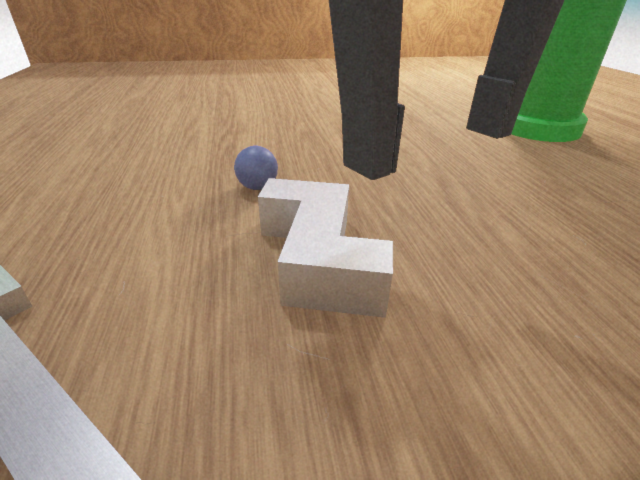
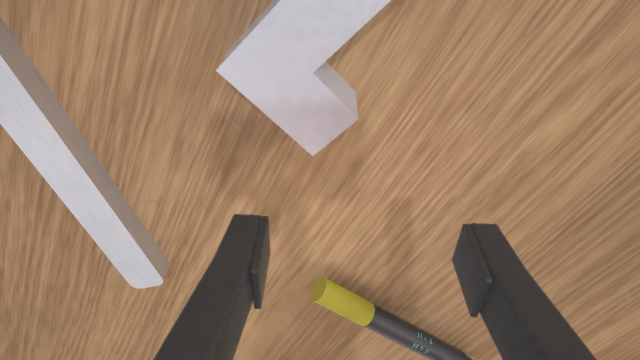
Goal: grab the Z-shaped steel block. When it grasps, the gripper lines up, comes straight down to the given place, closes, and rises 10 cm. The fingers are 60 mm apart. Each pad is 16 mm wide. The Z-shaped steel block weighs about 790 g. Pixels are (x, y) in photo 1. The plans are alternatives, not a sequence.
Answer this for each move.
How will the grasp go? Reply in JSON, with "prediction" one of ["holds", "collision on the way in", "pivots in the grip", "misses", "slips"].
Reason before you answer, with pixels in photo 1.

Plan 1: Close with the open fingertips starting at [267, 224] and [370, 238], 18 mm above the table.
Way in: clear.
The fingers overlap it by 10 mm from their tips.
Width at the pads: 26 mm
Once gripped, the pads press on it head-on.
Weight: about 790 g
Center of mass: [318, 237], 1 mm horizontally from the middle of where it's gripped
The pads can hold that.
Answer: {"prediction": "holds"}

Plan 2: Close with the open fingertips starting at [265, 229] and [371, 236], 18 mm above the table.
Way in: clear.
The fingers overlap it by 10 mm from their tips.
Width at the pads: 26 mm
Once gripped, the pads press on it head-on.
Weight: about 790 g
Center of mass: [318, 237], 2 mm horizontally from the middle of where it's gripped
The pads can hold that.
Answer: {"prediction": "holds"}

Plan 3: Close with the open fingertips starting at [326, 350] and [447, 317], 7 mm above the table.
Way in: clear.
Between the pads: nothing. They close 7 mm to the side of it.
Answer: {"prediction": "misses"}

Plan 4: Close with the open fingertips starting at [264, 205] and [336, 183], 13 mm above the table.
Way in: a finger hits the Z-shaped steel block at [266, 189].
Answer: {"prediction": "collision on the way in"}

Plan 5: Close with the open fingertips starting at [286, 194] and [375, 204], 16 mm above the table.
Way in: a finger hits the Z-shaped steel block at [279, 182].
Answer: {"prediction": "collision on the way in"}

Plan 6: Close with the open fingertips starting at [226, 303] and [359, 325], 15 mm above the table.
Way in: clear.
Between the pads: nothing. They close 11 mm to the side of it.
Answer: {"prediction": "misses"}
